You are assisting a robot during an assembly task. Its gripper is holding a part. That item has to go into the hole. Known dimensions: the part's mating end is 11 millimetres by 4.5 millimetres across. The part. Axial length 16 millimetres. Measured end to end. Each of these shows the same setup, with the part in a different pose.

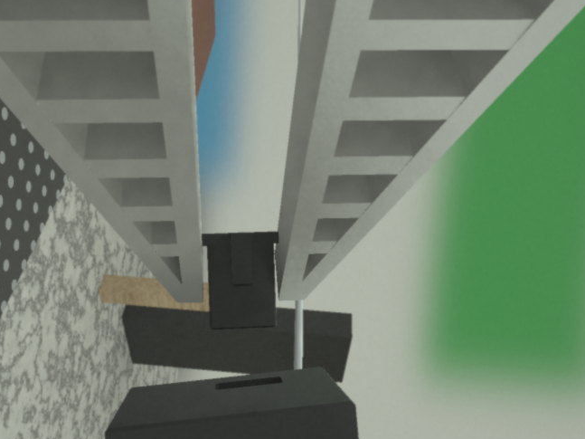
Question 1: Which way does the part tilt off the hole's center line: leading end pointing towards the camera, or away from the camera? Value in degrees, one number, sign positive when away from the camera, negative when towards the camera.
0

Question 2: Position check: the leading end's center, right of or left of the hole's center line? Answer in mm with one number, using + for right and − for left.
0

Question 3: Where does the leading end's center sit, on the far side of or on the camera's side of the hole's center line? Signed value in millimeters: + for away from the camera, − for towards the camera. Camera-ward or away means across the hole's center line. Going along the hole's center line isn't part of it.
0

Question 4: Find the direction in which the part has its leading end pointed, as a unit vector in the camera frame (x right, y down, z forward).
[0.04, 1.00, 0.07]

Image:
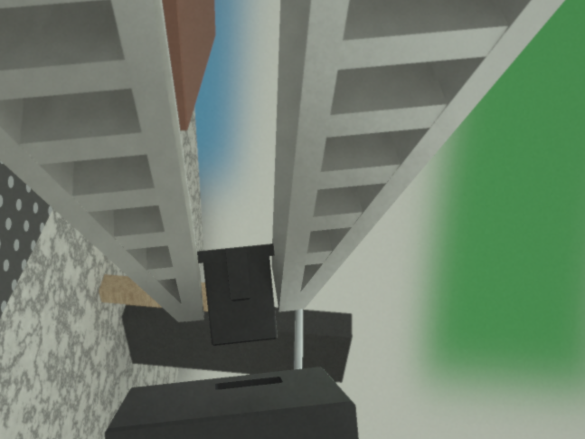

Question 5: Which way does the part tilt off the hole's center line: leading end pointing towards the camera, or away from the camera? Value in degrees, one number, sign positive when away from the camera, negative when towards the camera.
0

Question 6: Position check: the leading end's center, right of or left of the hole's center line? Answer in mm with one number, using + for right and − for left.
0

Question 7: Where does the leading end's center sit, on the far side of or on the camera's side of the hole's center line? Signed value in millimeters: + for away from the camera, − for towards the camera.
0

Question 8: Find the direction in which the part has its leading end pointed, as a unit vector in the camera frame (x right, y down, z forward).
[0.10, 0.99, 0.07]

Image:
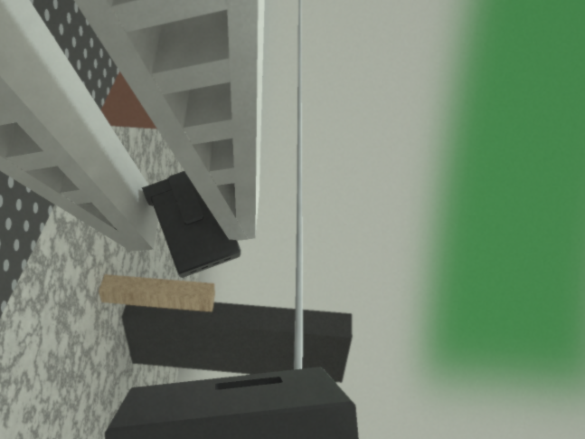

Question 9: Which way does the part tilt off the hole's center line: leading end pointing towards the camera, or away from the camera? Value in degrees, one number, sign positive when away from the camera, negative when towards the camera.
-13

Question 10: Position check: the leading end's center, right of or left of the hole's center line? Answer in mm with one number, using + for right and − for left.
-4

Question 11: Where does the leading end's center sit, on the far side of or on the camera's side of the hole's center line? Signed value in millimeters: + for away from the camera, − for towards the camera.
0

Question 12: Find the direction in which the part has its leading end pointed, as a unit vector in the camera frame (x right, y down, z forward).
[0.35, 0.93, -0.14]

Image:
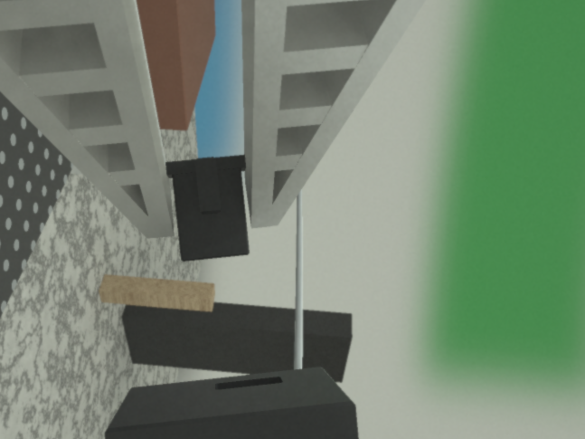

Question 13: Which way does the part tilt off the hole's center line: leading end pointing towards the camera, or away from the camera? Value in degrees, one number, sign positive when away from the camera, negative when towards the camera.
0

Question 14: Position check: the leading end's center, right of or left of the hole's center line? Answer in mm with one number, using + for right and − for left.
-3

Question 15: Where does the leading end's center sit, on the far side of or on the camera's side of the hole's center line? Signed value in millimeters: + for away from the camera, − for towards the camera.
-3

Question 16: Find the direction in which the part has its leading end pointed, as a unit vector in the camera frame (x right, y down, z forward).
[0.10, 0.99, 0.07]

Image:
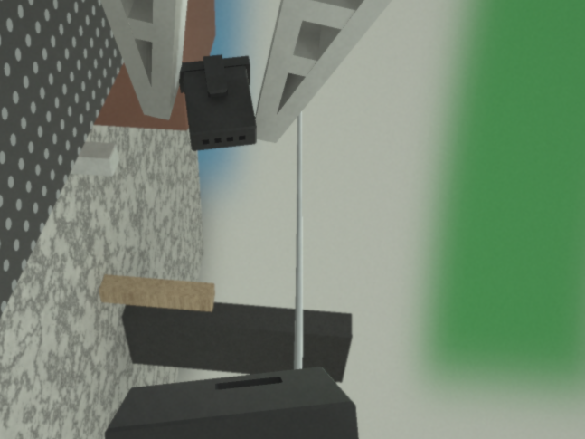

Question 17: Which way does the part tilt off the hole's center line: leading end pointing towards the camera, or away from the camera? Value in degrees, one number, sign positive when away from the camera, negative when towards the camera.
-31

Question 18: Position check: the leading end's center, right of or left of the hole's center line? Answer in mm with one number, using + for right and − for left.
0

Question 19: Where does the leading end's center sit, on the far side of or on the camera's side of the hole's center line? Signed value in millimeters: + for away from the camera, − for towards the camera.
0

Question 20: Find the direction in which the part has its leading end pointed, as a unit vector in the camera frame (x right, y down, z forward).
[0.13, 0.88, -0.45]

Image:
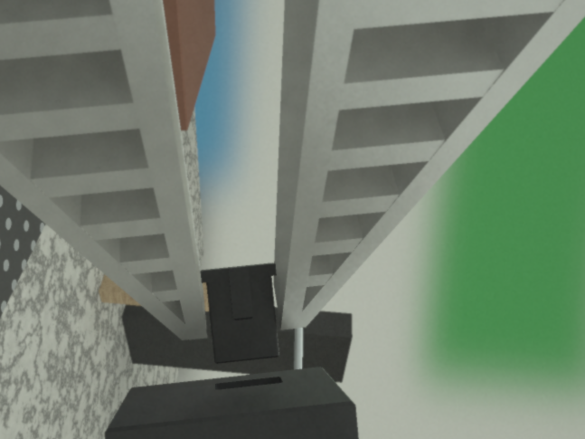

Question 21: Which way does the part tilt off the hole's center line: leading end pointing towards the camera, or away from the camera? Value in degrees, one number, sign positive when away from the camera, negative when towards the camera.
0

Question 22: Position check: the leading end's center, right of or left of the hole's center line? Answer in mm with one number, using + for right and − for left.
0

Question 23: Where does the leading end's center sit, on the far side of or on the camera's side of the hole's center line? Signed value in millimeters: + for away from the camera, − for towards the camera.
2

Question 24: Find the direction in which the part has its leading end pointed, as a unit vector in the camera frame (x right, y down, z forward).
[0.10, 0.99, 0.07]

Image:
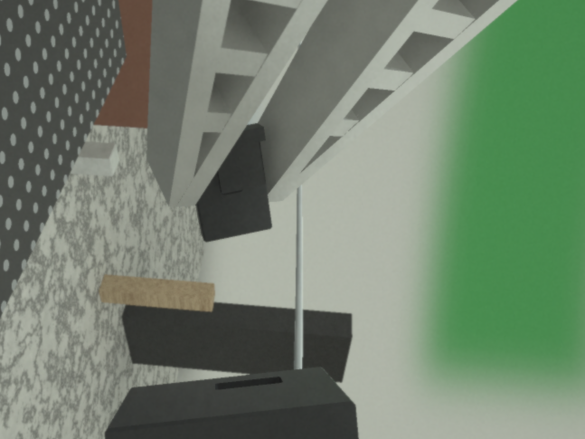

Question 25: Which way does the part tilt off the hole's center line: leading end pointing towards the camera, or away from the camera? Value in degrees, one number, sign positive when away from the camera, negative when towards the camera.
19

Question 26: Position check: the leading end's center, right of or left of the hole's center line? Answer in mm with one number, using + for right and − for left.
1

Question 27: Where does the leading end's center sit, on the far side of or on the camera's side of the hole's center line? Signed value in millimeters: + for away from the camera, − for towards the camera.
-4

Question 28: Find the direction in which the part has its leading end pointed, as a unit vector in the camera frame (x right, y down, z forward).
[0.16, 0.91, 0.38]

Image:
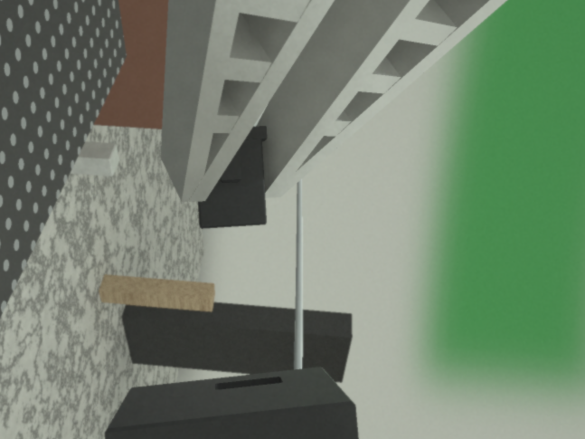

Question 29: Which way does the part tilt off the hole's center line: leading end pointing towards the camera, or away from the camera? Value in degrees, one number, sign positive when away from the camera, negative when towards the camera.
2

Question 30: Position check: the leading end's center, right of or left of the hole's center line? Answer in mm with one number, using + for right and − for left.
0

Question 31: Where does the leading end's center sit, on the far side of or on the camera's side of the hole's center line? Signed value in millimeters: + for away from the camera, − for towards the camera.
0

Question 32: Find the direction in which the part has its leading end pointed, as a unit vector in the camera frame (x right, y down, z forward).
[0.06, 0.99, 0.10]
